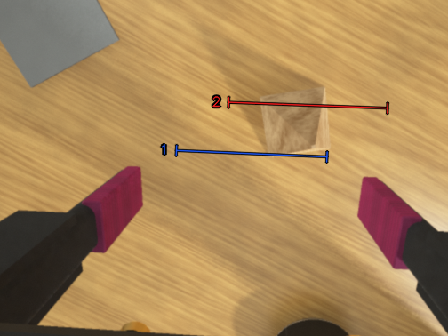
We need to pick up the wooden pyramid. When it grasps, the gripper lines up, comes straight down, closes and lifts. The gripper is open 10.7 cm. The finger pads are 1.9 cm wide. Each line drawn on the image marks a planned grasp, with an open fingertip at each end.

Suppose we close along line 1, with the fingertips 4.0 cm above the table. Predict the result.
It's held firmly, and lifts cleanly.
